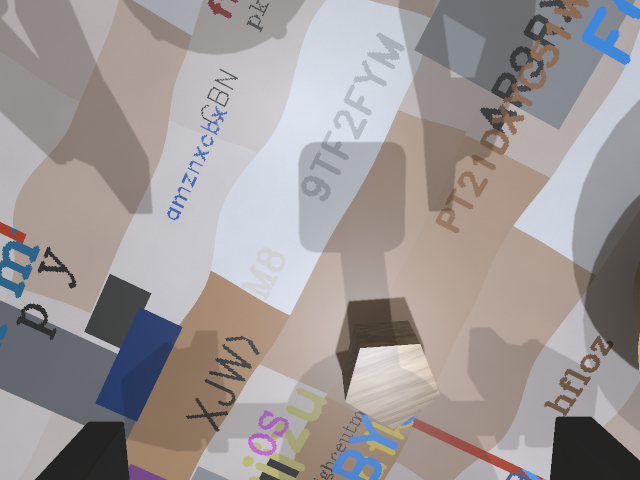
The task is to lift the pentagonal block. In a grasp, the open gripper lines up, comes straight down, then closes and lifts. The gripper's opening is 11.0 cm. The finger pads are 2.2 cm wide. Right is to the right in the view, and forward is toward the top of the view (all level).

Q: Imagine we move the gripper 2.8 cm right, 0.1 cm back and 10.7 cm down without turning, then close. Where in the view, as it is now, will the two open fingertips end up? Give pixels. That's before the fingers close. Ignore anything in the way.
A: [272, 318] and [502, 316]

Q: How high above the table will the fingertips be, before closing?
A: 1.3 cm

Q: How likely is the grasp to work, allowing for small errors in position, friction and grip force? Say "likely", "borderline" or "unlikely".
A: borderline
